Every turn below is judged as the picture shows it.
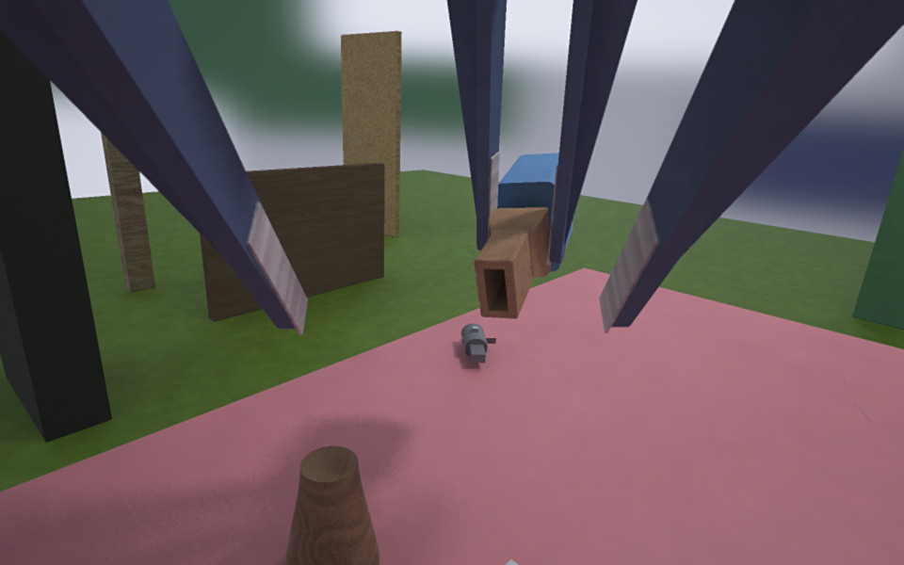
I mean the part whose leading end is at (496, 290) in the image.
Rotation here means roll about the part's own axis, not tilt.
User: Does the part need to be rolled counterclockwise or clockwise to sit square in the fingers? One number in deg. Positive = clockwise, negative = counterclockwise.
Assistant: +8
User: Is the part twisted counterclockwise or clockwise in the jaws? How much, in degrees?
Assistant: 8° counterclockwise
